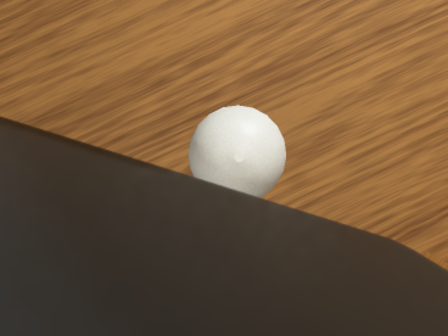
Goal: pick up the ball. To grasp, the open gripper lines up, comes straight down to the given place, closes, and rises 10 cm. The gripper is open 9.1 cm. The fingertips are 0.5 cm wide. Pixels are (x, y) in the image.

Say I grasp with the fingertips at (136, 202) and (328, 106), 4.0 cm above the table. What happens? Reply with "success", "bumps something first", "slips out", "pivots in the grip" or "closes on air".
slips out
